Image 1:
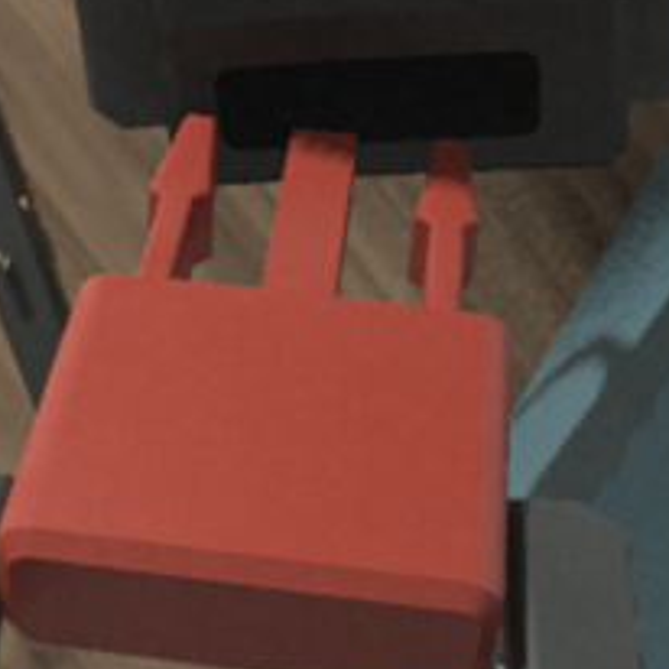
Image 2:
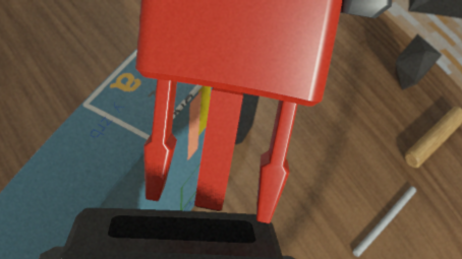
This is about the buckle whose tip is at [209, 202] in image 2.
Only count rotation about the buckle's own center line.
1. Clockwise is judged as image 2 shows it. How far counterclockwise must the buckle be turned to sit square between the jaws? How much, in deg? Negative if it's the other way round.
0
